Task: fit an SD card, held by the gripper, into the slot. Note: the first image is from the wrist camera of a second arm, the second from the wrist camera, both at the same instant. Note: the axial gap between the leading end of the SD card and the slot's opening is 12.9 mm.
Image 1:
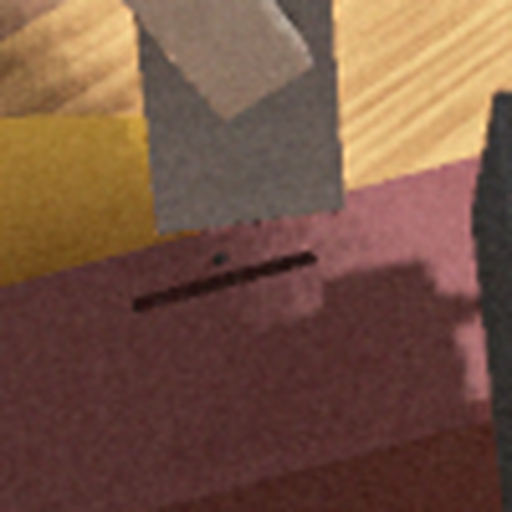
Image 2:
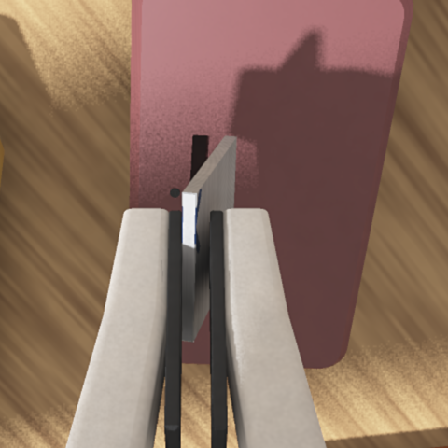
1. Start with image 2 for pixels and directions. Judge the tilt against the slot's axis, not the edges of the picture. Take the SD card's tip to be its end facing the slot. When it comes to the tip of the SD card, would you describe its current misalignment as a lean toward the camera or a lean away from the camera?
Away

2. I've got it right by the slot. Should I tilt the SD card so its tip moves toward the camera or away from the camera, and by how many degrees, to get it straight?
Tip toward the camera, 12°

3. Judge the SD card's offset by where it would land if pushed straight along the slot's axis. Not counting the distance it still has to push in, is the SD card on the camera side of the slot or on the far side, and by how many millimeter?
On the camera side, 5.7 mm.

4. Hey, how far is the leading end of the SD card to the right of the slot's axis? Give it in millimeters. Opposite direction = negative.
5.8

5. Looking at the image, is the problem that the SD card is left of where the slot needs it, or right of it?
It's right of it.

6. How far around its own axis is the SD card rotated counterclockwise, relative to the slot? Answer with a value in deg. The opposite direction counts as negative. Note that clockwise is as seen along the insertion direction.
3

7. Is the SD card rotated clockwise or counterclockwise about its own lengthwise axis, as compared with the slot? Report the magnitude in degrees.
3° counterclockwise

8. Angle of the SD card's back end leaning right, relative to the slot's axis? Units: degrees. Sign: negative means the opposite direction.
-12

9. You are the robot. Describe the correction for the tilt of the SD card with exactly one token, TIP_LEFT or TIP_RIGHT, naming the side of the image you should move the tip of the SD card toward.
TIP_LEFT
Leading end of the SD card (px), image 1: (251, 219)
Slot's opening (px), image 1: (224, 280)
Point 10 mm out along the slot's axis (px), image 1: (205, 224)
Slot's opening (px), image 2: (197, 193)
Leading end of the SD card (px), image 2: (228, 201)
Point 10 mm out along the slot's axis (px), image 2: (197, 220)
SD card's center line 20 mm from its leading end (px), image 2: (205, 241)
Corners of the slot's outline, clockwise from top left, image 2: (192, 134), (209, 135), (201, 247), (186, 246)
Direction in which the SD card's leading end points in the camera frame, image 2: [0.22, -0.40, 0.89]
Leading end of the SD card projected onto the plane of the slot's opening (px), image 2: (226, 166)
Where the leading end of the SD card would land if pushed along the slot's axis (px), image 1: (274, 293)

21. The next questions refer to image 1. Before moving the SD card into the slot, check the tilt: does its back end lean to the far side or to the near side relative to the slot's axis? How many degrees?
13° to the far side

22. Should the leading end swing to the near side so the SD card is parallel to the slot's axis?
No
